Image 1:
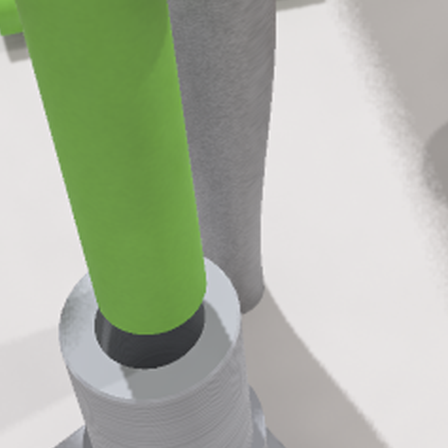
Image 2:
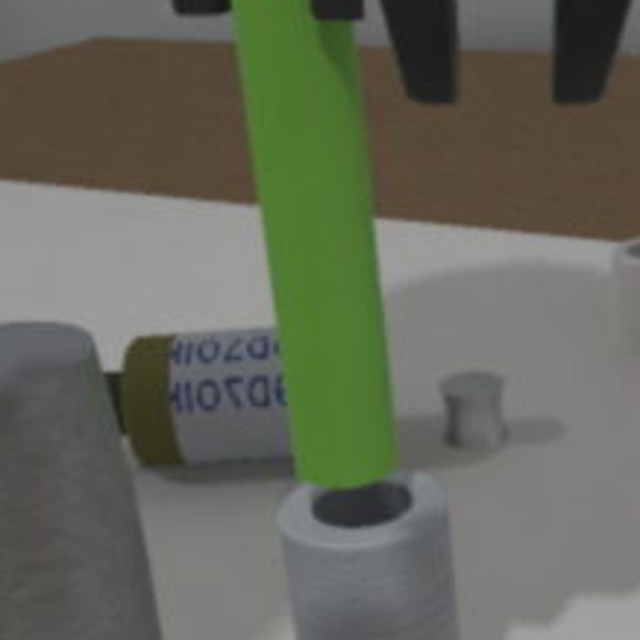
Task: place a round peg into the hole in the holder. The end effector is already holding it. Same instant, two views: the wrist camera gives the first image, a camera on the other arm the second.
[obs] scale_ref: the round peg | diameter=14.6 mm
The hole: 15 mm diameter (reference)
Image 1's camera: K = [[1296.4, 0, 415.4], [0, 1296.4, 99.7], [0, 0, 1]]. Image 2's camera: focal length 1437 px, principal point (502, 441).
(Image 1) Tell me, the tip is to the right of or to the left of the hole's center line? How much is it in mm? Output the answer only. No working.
1.1 mm right
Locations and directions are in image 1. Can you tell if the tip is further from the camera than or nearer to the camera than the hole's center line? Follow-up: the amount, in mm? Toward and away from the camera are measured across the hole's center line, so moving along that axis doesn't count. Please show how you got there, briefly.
Image 1: tip at (151, 286), hole at (150, 319)
Image 2: tip at (347, 465), hole at (362, 503)
Let g be the gap along the axis, d the offset away from image 1's camera, and s the offset to the right in image 1
s ≈ 1.1 mm
In image 1 it looks 4.3 mm out along the axis: 0.51 g + 0.86 d = 4.3
In image 2 it looks 5.7 mm out along the axis: 0.89 g - 0.41 d + 0.19 s = 5.7
Solving: g = 6.7 mm, d = 1.1 mm
Answer: 1.1 mm further
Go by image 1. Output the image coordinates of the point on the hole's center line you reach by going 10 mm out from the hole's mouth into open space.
(141, 281)
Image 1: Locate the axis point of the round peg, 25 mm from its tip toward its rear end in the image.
(128, 175)
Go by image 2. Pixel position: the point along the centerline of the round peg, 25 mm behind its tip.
(327, 299)
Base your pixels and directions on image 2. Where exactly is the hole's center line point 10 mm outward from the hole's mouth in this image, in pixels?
(355, 441)
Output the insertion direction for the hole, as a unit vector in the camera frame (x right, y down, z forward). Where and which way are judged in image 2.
[0.06, 0.90, 0.42]
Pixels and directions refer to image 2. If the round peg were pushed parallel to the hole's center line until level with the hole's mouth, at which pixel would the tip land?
(353, 506)
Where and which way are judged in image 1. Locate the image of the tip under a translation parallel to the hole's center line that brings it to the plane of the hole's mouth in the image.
(156, 311)
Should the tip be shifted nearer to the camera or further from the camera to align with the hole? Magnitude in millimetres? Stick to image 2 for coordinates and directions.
0.5 mm further
